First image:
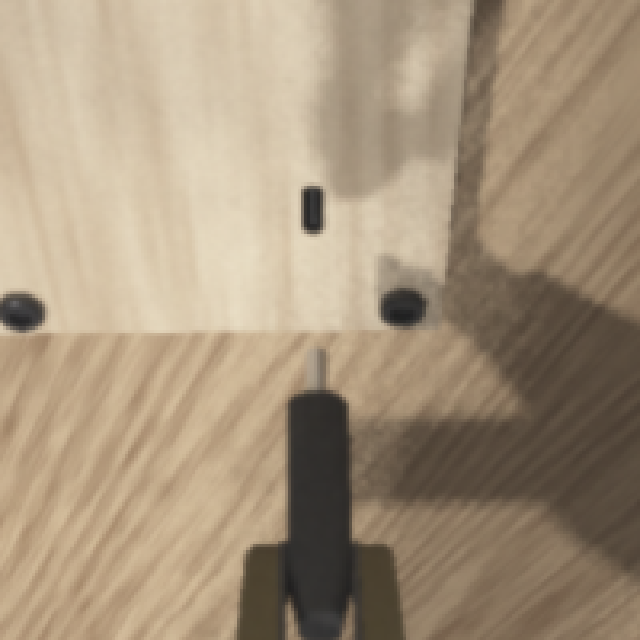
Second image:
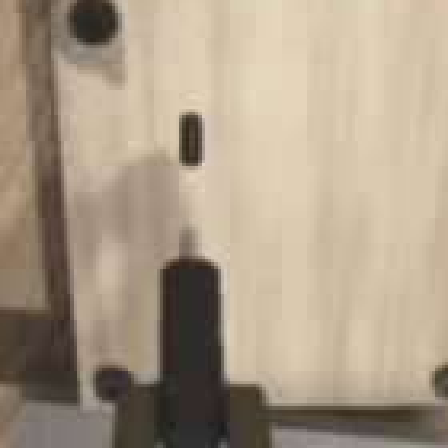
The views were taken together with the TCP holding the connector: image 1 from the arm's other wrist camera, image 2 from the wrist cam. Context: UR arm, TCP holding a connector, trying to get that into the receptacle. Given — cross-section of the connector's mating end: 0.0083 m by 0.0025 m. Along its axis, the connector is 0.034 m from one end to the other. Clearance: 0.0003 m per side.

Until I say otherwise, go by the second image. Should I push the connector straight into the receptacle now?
Yes. It's lined up and straight, so slide it straight in.

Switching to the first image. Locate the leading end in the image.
(316, 367)

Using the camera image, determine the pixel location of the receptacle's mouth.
(312, 210)

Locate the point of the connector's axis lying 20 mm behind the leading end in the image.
(318, 513)

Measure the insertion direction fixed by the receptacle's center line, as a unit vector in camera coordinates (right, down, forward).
[-0.01, -0.84, 0.55]

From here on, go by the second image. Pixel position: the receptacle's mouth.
(191, 140)

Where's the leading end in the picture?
(190, 254)

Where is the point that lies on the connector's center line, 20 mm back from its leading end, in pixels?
(191, 365)

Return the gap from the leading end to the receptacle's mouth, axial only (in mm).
25

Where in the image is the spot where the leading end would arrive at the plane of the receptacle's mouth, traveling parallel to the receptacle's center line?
(188, 140)

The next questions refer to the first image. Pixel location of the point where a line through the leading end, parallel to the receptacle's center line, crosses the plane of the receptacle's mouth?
(315, 210)
